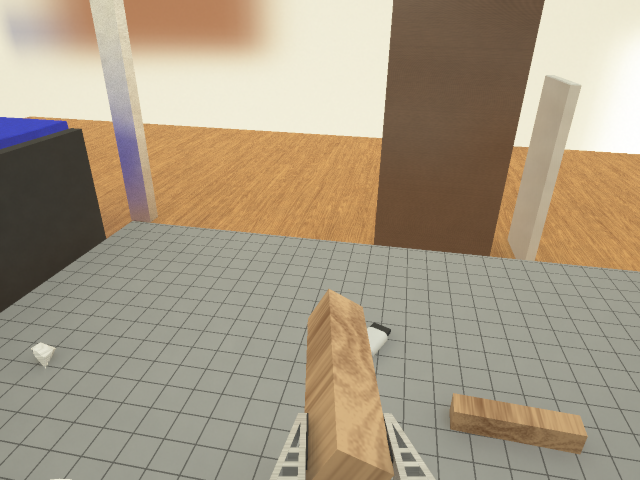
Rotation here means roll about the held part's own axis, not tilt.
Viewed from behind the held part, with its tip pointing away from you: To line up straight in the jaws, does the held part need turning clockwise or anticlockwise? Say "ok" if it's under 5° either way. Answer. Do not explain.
Anticlockwise
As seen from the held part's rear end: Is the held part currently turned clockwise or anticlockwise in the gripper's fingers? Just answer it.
Clockwise
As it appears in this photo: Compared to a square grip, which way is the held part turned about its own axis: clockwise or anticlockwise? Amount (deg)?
Clockwise, 31°
